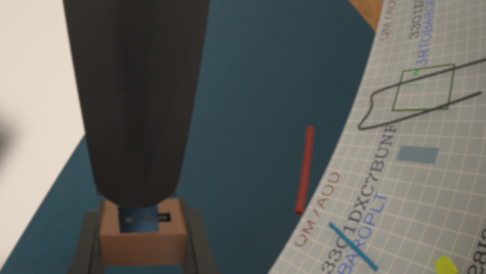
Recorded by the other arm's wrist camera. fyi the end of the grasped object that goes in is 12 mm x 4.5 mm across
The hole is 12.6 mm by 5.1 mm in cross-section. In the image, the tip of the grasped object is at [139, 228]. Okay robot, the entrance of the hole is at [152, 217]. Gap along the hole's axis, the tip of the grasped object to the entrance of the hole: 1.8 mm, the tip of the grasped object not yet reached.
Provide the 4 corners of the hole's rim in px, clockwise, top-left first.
[133, 213], [170, 212], [171, 222], [133, 223]
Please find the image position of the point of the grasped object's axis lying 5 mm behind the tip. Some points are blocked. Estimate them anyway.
[138, 216]
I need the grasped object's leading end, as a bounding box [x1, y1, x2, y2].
[119, 222, 158, 234]
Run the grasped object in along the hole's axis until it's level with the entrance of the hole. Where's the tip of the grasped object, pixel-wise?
[139, 232]
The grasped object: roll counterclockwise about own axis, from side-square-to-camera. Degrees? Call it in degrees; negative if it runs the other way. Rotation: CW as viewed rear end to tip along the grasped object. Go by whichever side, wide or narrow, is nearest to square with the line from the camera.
-2.1
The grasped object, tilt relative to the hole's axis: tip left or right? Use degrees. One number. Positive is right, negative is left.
2.0
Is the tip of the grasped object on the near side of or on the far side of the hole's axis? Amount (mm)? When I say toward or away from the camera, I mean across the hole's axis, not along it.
Near side, 7.4 mm
